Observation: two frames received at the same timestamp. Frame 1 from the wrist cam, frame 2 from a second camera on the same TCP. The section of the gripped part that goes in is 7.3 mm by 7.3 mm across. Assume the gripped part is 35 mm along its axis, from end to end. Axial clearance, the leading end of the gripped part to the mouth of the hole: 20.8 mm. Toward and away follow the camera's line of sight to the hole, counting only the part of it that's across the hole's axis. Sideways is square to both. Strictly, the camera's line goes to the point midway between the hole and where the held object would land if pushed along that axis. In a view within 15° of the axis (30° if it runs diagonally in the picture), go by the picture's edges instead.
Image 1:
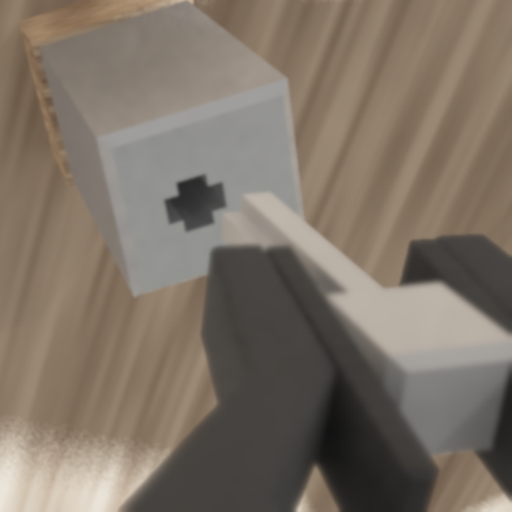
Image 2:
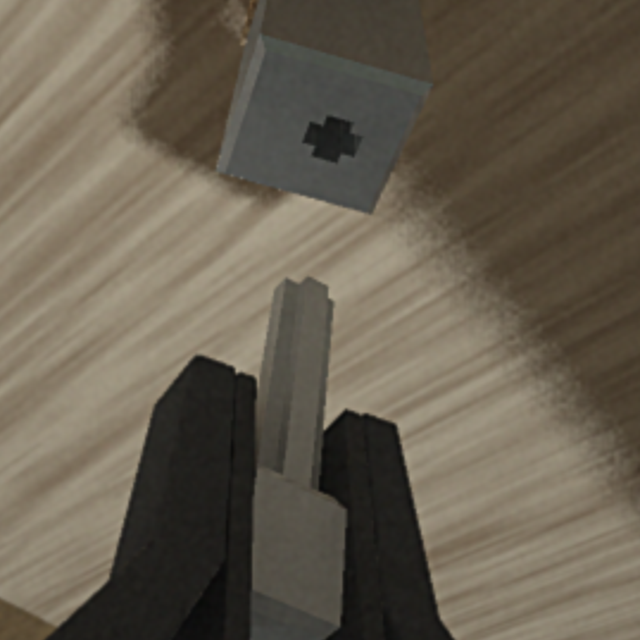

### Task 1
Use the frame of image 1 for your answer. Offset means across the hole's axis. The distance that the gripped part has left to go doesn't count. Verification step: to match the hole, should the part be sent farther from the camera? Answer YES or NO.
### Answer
YES
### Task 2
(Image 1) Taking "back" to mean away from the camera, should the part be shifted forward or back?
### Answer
back
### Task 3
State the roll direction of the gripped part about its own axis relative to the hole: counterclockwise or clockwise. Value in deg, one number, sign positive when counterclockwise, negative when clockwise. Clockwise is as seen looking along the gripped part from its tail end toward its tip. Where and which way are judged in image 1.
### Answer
-14
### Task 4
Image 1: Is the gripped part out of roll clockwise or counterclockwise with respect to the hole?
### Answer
clockwise
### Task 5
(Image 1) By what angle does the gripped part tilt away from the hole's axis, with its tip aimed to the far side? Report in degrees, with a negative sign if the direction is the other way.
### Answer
3
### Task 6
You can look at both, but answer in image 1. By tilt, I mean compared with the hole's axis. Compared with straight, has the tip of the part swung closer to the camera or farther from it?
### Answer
farther
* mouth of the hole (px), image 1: [195, 203]
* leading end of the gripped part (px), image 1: [252, 222]
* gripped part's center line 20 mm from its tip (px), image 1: [346, 312]
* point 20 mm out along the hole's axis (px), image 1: [255, 282]
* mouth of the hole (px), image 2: [332, 139]
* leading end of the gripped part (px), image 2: [304, 294]
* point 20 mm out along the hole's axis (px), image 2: [328, 243]
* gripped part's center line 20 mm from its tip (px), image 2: [283, 457]
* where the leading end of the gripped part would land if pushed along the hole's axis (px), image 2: [311, 181]
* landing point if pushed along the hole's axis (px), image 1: [188, 146]
